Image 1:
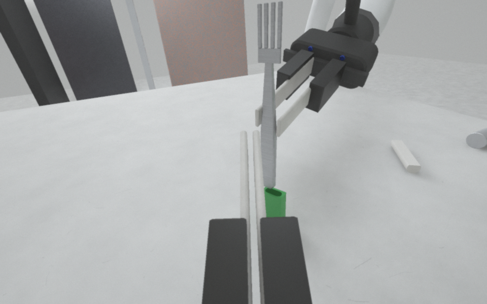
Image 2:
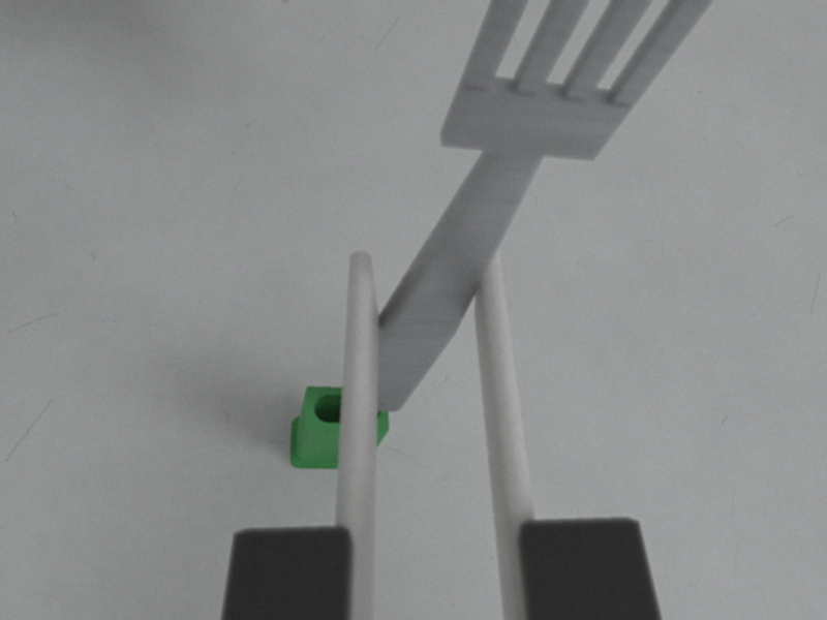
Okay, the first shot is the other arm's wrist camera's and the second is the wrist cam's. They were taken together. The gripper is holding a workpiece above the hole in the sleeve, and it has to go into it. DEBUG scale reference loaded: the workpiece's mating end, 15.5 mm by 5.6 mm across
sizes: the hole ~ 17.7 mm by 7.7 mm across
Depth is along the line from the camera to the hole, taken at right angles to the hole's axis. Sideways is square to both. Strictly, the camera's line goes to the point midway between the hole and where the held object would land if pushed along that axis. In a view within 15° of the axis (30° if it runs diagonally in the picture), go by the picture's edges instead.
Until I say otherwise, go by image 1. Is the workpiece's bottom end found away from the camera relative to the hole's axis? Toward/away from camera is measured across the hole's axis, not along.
yes

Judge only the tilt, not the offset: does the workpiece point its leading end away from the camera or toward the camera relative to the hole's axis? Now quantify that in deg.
toward, 1°

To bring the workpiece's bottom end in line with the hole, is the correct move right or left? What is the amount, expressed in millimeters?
right, 5 mm

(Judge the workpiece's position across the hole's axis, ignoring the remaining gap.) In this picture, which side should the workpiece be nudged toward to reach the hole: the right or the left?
It should be nudged toward the right.

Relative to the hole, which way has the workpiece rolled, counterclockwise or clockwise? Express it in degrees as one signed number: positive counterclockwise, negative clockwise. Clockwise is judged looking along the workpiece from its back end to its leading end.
0

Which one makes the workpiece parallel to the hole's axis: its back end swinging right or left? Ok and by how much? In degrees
left, 1°

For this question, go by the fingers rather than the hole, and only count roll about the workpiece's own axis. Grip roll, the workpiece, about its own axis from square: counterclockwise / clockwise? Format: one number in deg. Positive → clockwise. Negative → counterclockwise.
0
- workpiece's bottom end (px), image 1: [268, 186]
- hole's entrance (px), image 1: [273, 192]
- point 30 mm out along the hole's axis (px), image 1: [273, 166]
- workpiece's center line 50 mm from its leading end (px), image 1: [268, 141]
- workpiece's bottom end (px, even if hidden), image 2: [371, 404]
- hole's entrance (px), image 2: [347, 409]
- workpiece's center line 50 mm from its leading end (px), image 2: [409, 338]
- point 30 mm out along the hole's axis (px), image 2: [363, 371]
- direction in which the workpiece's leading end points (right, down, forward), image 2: [-0.19, 0.37, 0.91]
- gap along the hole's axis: 4 mm
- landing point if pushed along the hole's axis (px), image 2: [369, 409]
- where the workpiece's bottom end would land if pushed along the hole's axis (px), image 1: [268, 190]

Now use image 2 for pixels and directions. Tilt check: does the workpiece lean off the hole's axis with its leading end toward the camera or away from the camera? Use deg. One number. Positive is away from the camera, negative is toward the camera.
2
